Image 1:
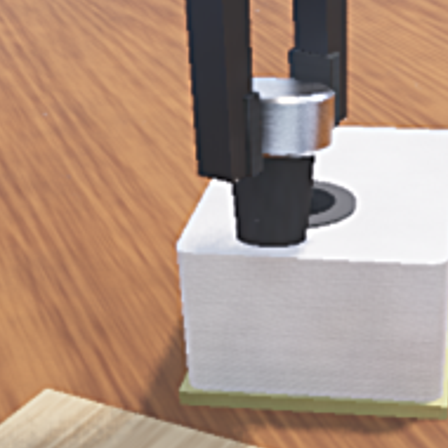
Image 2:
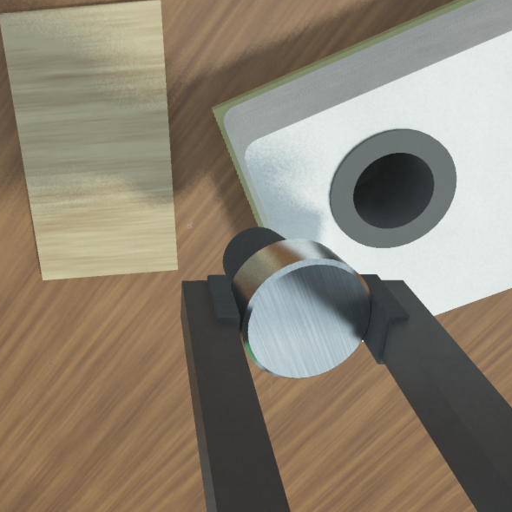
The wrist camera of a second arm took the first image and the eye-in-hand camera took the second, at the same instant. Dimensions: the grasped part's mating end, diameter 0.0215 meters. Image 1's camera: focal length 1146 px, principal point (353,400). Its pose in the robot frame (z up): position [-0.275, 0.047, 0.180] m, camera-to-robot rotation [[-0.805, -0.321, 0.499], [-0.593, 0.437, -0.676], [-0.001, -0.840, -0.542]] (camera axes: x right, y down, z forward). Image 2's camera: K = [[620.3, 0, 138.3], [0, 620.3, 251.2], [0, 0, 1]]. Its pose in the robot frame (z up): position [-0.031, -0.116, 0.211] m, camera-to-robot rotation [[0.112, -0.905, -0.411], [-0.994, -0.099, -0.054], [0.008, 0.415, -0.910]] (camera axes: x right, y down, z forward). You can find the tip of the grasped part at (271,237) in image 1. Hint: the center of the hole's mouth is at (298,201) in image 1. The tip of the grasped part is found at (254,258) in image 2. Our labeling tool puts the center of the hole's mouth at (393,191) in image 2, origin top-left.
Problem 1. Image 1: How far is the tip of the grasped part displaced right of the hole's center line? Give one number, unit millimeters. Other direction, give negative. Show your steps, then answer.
Tip at (271,237), hole at (298,201)
Gap along the axis ≈ 7.6 mm
Pushed straight in, it lands at (272,264)
Its miss has a component of 27.4 px left
Scale that way ≈ 3.65 px/mm
Offset = 27.4 / 3.65 = 7.5 mm
Answer: -7.5
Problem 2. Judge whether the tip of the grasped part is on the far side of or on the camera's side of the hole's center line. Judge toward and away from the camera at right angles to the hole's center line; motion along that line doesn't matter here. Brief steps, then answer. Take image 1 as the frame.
Image 1: tip at (271,237), hole at (298,201)
Image 2: tip at (254,258), hole at (393,191)
Let g be the gap along the axis, d the offset away from image 1's camera, and s the offset to the right in image 1
s ≈ -7.5 mm
In image 1 it looks -9.1 mm out along the axis: 0.92 g + 0.39 d = -9.1
In image 2 it looks 36.6 mm across the axis (down is positive): -0.95 d + 0.32 s = 36.6
Solving: g = 7.5 mm, d = -41.1 mm
Answer: Camera's side
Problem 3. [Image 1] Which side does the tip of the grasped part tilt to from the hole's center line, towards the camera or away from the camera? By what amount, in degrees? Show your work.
Tip at (271,237)
30 mm back along its center line: (272,119)
If it were straight, that would be at (266,123)
The difference has a component of 5.9 px away from the camera
At about 1.38 px/mm, that's 5.9 / 1.38 = 4.3 mm
Its tail end leans asin(4.3 / 30) = 8° that way, so its tip points towards the camera
Answer: 8° towards
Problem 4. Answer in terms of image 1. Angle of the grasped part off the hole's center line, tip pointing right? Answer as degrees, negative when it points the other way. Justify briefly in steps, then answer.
Tip at (271,237)
30 mm back along its center line: (272,119)
If it were straight, that would be at (266,123)
The difference has a component of 5.6 px right
At about 4.12 px/mm, that's 5.6 / 4.12 = 1.4 mm
Its tail end leans asin(1.4 / 30) = 3° that way, so its tip points left
Answer: -3
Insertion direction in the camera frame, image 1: [0.00, 0.84, 0.54]
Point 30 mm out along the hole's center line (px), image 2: (443,234)
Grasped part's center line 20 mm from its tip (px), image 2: (280,289)
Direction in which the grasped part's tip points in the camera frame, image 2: [-0.15, -0.37, 0.92]
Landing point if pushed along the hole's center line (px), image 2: (249,246)
